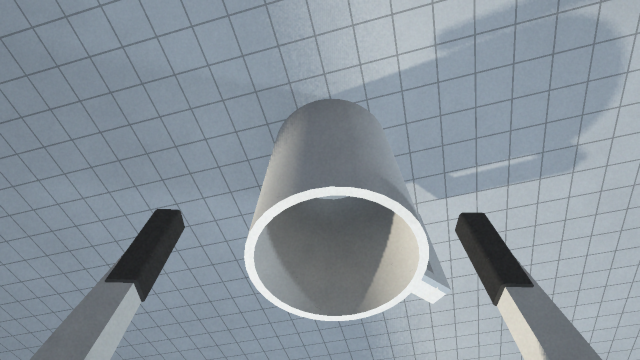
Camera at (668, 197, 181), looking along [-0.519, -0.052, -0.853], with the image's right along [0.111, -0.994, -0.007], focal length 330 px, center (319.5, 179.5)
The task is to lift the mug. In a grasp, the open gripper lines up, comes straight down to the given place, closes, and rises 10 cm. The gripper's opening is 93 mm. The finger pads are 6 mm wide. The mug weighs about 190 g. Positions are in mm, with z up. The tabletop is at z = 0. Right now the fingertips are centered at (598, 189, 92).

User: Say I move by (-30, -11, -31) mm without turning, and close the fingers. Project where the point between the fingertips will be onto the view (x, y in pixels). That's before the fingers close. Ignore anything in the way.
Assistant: (336, 231)

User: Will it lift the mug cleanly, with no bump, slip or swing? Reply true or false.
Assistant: true

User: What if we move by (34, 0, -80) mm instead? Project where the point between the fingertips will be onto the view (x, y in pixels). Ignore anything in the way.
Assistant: (328, 64)

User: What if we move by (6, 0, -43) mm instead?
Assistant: (322, 149)

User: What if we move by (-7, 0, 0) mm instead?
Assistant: (317, 236)
